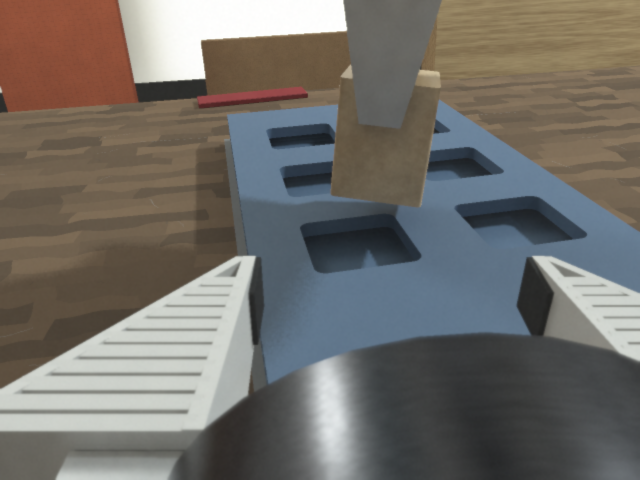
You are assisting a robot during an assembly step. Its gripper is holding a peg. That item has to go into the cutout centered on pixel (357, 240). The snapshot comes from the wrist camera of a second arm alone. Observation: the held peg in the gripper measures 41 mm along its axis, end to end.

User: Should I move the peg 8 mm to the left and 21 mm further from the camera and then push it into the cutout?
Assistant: Not yet. That move goes the wrong way. Tilt the peg's top 6.2 degrees to the left and 2.6 degrees nearer to the camera, pivoting on its lower end. Twist it 21.1 degrees anticlockwise, as seen from its top. Shift the peg 8 mm to the left and 21 mm nearer to the camera. Then guide it straight in.

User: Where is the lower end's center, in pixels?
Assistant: [378, 185]

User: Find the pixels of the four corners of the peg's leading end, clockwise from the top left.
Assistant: [342, 166], [422, 177], [421, 208], [329, 195]

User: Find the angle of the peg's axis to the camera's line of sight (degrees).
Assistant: 69.4 degrees

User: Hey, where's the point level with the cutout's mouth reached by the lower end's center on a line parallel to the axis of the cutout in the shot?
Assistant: [378, 214]

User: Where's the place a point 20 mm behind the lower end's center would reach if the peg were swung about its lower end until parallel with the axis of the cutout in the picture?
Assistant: [379, 134]
